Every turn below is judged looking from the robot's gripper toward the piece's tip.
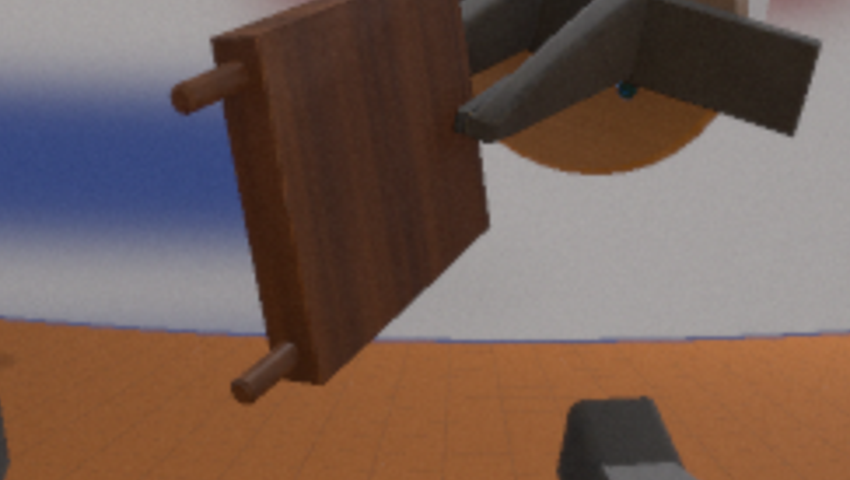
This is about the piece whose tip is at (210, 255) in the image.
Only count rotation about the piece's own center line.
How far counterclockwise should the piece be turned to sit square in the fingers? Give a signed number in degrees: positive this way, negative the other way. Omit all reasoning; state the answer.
20

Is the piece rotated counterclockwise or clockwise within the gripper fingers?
Clockwise
